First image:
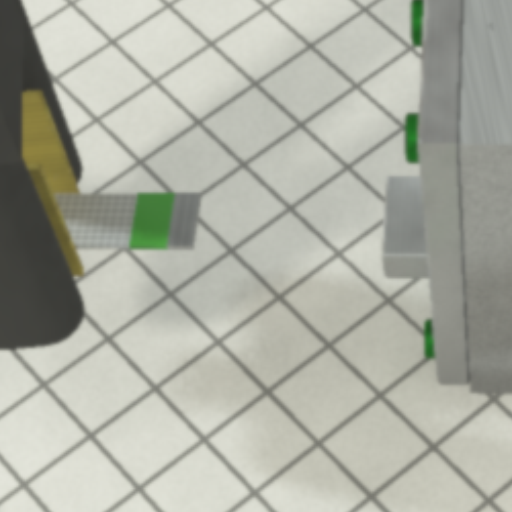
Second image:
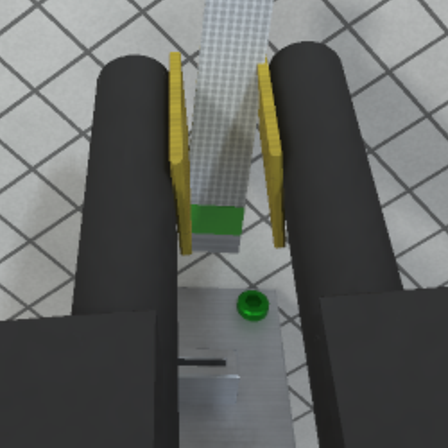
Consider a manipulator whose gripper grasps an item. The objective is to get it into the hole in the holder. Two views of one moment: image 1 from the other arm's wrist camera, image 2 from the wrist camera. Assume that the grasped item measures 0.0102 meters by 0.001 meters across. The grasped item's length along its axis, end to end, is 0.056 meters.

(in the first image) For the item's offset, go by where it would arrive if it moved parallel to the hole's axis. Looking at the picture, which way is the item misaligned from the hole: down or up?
Up
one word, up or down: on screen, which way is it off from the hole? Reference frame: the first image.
up
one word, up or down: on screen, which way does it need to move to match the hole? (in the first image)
down
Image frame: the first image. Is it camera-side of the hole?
Yes.
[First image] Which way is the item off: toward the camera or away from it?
Toward the camera, 1.3 mm.
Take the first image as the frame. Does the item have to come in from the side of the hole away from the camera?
No
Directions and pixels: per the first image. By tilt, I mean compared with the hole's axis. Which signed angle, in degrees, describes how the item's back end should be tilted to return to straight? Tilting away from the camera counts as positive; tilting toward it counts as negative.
-2°
